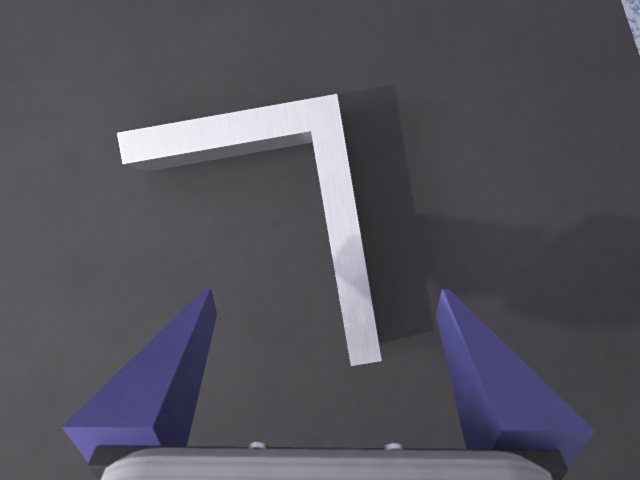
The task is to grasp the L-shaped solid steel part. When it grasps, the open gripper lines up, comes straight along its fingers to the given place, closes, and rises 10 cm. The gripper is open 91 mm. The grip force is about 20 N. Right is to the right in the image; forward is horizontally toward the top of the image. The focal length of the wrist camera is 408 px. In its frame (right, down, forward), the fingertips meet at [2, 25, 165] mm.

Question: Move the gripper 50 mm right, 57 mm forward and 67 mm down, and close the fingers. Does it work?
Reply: No

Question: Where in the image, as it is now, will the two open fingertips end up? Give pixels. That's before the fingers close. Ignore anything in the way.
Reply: [333, 178] and [496, 178]

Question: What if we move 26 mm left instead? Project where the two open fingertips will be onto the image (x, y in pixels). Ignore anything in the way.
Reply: [151, 300] and [375, 301]

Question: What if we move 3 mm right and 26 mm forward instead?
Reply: [220, 238] and [446, 238]

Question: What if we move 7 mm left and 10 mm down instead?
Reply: [205, 296] and [416, 297]

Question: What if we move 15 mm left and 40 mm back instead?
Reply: [178, 397] and [401, 398]
